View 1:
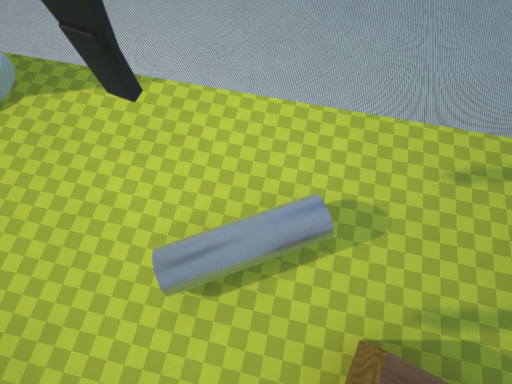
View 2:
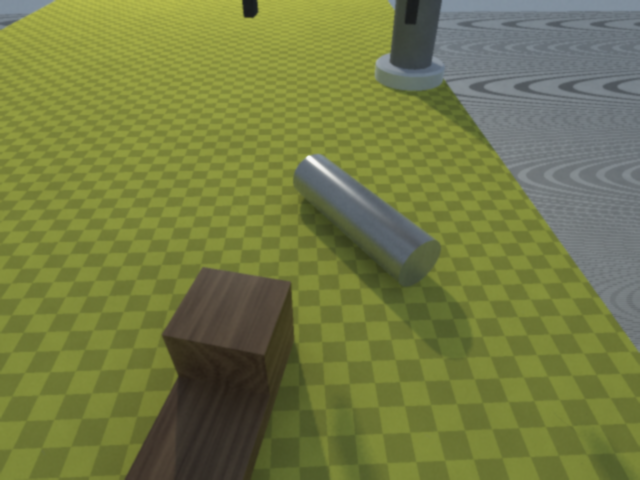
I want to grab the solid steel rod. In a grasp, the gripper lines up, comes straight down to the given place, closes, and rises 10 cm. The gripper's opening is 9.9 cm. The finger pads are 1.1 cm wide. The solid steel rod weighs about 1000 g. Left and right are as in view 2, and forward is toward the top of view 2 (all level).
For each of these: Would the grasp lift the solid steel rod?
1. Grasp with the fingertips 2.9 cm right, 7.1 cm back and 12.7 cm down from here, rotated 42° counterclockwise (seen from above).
Yes
